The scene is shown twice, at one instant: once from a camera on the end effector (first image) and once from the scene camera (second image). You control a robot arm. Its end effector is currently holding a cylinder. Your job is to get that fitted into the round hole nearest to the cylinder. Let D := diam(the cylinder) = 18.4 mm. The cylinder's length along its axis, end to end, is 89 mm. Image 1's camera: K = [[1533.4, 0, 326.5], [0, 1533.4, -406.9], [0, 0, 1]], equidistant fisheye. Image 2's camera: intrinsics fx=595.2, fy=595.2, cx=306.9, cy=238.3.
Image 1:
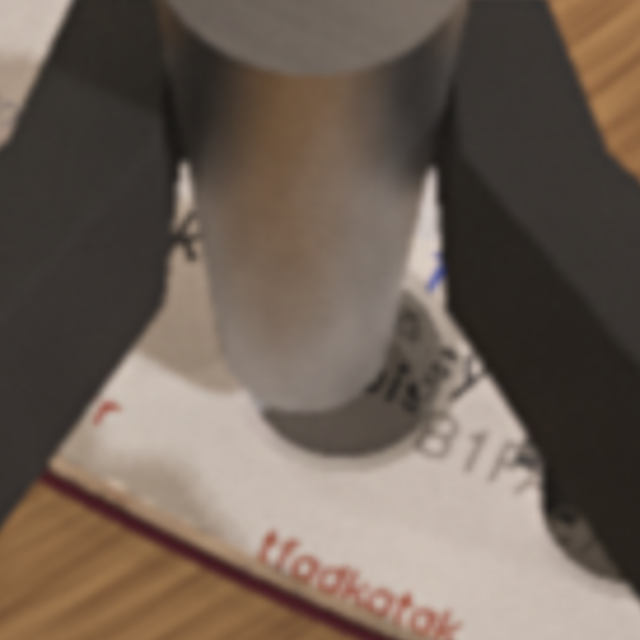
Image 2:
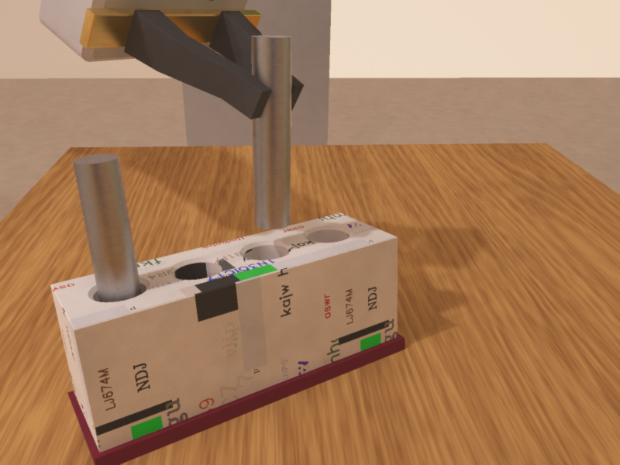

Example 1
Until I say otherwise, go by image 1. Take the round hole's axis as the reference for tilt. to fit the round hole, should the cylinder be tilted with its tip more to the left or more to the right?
left

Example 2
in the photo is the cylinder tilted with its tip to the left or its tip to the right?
right

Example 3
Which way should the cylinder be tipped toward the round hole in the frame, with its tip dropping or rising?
rising

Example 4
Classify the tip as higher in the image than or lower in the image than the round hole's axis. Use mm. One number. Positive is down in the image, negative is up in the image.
-1

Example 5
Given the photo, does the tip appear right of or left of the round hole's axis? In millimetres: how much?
Left, 5 mm

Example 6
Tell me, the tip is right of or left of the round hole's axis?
Left
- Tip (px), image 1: [304, 330]
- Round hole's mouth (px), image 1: [345, 360]
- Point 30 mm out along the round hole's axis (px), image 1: [363, 309]
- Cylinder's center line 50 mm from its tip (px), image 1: [307, 171]
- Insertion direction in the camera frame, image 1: [-0.05, 0.62, 0.78]
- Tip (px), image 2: [272, 223]
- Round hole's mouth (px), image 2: [266, 249]
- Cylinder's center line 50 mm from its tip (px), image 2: [271, 123]
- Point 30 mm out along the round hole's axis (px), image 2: [261, 193]
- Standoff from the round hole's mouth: 13 mm
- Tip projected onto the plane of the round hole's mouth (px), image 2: [273, 246]
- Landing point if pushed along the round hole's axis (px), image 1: [300, 350]

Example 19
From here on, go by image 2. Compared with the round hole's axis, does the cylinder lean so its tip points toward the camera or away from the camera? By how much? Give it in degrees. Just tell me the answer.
Away, 1 degree
